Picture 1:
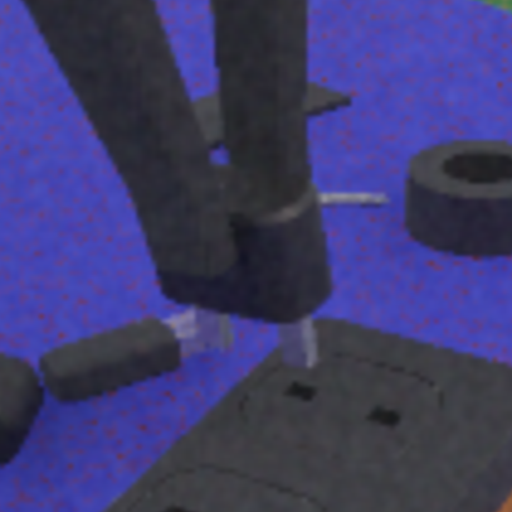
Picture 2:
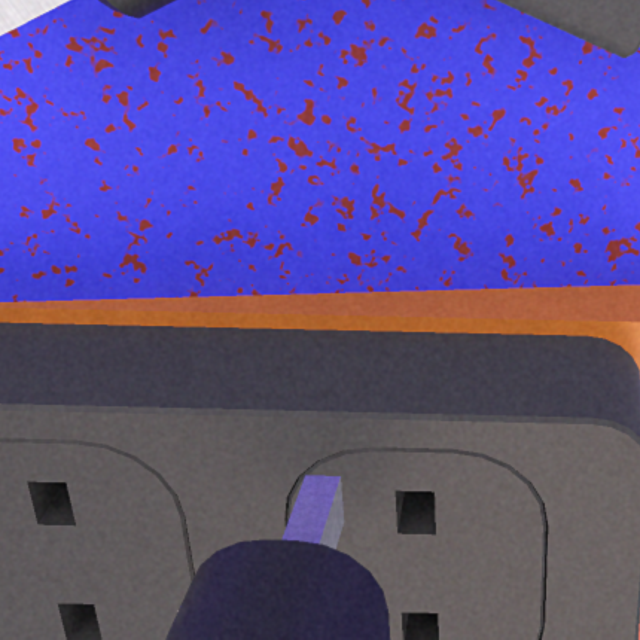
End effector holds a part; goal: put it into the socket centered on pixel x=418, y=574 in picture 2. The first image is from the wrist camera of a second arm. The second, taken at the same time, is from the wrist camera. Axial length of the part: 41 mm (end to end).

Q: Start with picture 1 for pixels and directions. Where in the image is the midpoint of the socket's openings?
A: [341, 404]
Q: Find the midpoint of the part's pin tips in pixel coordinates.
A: [259, 353]
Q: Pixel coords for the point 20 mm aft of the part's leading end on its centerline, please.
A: [243, 275]
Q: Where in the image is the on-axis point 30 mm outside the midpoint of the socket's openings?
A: [332, 291]
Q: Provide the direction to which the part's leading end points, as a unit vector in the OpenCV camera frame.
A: [0.13, 0.74, 0.66]
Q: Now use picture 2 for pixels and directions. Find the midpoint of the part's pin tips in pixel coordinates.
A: [332, 571]
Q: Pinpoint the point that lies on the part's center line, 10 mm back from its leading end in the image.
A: [313, 636]
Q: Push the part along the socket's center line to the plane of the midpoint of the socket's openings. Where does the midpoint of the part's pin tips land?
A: [352, 486]
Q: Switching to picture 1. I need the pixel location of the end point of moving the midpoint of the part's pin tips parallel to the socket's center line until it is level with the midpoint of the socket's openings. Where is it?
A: [266, 405]
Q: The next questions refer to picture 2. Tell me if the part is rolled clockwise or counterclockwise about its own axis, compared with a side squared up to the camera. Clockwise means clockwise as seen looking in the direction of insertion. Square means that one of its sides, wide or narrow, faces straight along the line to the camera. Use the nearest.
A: Counterclockwise
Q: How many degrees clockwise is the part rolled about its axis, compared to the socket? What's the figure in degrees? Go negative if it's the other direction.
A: -0.8
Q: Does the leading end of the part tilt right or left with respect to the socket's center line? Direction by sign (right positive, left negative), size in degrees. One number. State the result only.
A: 2.1
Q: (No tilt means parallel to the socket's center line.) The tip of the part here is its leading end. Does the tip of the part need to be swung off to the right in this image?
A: No.
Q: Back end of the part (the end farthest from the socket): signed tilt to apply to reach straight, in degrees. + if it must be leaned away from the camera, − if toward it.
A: 3.0°
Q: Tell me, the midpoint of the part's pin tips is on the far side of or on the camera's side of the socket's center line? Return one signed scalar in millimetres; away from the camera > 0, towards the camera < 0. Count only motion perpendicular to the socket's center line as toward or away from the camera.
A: -13.6
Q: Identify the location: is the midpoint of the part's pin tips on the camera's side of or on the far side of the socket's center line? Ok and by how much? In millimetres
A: 13.6 mm to the camera's side
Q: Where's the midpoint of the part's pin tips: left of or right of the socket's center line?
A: Left
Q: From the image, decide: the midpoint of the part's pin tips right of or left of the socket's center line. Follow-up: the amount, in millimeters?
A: 10.8 mm left
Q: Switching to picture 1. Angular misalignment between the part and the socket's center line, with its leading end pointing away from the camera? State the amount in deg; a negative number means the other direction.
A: -0.7
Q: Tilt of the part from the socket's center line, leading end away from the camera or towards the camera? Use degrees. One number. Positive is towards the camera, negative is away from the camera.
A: 0.7
